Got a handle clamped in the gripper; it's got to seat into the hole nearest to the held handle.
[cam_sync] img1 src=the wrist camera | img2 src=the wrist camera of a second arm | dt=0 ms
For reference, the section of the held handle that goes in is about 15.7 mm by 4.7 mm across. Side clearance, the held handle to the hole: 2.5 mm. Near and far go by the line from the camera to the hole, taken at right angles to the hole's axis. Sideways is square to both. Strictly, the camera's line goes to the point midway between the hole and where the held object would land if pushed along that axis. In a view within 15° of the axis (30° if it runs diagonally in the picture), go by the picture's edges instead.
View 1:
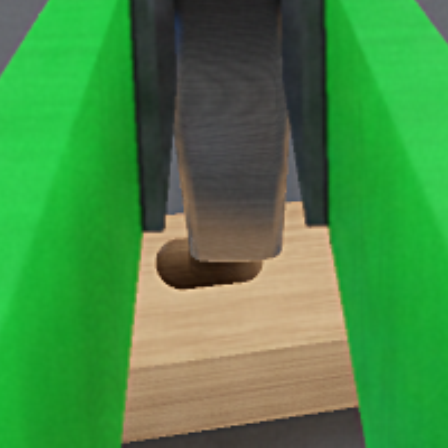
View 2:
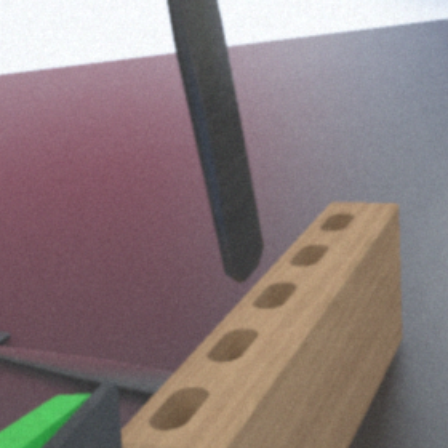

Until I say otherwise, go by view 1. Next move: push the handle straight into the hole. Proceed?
Not yet. Swing the handle's tail end 10° right and 9° farther from the camera, pivoting on its lower end. Twist it 9° counterclockwise, as seen from its tail end. Move the handle 3.5 mm left and 5.8 mm farther from the camera. Then guide it straight in.
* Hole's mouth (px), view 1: (209, 260)
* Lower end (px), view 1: (236, 253)
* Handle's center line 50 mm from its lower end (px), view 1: (231, 132)
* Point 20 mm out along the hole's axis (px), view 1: (231, 218)
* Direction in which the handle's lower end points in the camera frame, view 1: [0.04, 0.56, 0.83]
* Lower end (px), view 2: (247, 272)
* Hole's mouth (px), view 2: (233, 344)
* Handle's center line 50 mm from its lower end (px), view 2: (208, 79)
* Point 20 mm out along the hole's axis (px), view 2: (224, 274)
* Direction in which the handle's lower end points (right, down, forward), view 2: [0.15, 0.75, 0.64]
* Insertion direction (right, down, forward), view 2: [0.09, 0.88, 0.47]
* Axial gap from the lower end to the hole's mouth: 21.1 mm
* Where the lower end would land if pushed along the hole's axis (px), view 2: (255, 347)
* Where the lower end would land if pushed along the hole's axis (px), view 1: (212, 296)
